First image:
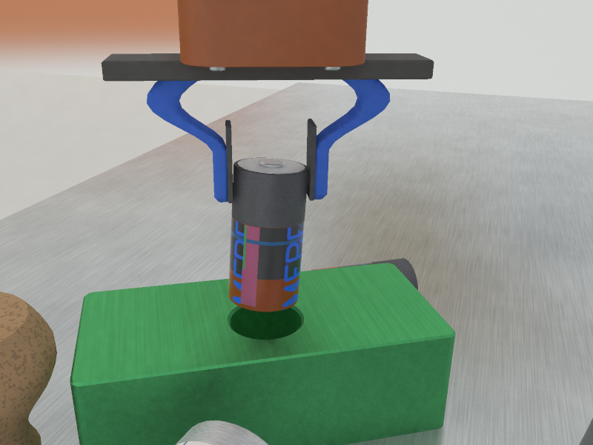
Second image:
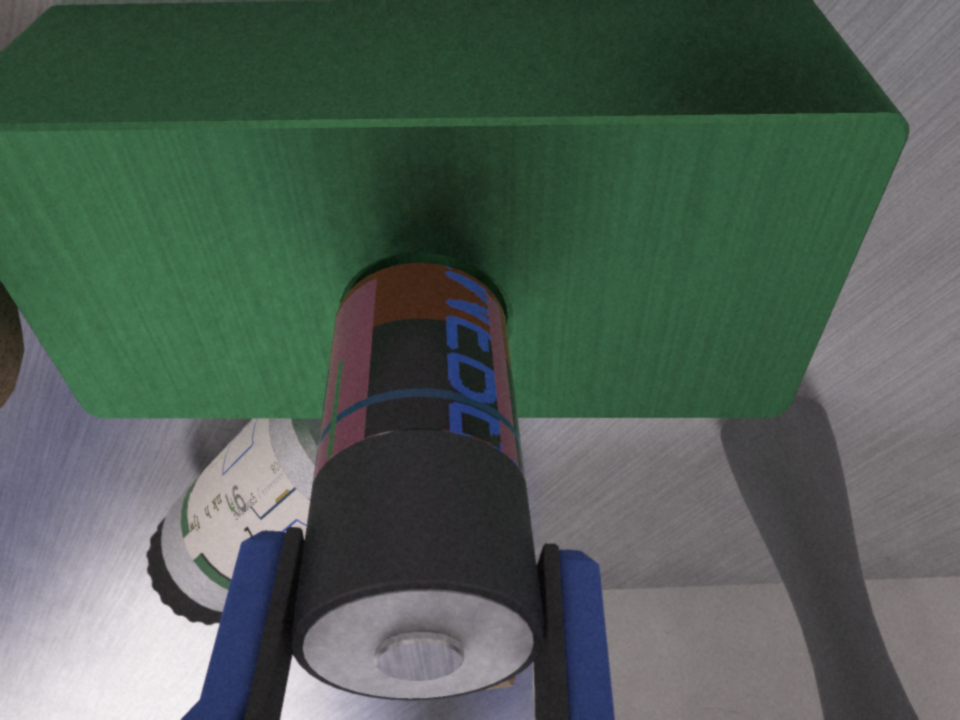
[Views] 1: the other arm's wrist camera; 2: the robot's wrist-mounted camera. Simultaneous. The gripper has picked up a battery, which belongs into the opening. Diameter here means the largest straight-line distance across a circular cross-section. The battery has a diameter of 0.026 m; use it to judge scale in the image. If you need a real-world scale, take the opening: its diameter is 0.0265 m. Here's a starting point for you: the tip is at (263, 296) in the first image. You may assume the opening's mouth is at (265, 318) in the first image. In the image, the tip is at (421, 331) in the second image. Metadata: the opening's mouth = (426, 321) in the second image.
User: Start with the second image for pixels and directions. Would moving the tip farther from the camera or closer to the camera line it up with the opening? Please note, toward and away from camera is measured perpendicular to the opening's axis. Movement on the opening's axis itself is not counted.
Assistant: Farther
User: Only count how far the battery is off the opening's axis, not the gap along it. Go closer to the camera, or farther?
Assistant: Farther.
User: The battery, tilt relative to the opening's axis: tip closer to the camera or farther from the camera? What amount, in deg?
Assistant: Farther, 4 deg
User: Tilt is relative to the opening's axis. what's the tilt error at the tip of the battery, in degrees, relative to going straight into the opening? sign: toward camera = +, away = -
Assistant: -4°
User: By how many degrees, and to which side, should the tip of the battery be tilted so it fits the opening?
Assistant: 4° to the right
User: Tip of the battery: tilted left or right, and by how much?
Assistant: Left by 4°
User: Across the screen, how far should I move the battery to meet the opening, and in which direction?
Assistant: 1 mm to the right
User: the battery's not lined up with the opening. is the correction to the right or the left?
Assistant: to the right
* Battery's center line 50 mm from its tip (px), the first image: (271, 165)
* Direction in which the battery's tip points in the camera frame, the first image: [-0.07, 0.95, 0.31]
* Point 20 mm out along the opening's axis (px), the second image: (417, 416)
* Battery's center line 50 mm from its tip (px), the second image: (419, 650)
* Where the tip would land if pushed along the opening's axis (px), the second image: (424, 301)
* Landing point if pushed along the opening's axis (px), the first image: (263, 312)
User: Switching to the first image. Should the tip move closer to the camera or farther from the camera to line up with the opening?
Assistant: Closer
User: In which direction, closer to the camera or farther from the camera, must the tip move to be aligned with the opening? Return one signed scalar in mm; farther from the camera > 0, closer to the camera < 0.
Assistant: -4
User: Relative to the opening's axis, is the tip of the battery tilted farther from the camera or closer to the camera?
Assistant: Closer
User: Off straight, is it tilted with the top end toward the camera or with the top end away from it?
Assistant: Top away
